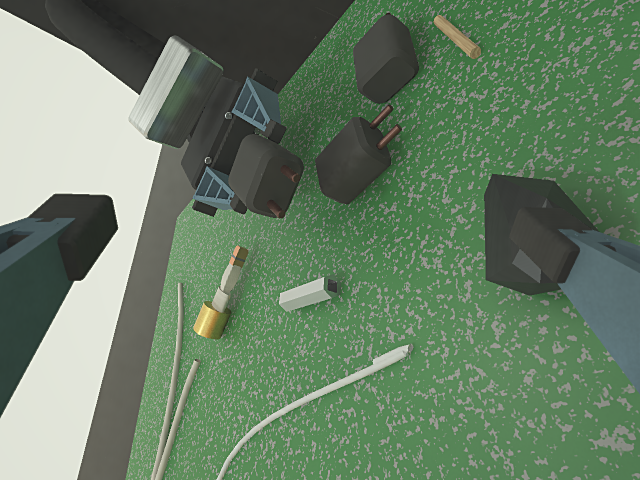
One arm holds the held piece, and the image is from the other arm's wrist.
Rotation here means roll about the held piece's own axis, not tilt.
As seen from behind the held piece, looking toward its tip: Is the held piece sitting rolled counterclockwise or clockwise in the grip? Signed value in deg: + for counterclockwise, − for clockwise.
-5
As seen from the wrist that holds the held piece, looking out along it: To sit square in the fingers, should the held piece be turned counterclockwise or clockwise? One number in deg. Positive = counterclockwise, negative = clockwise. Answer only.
5
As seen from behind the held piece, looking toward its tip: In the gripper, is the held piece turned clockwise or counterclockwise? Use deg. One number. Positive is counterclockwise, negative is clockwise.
-5
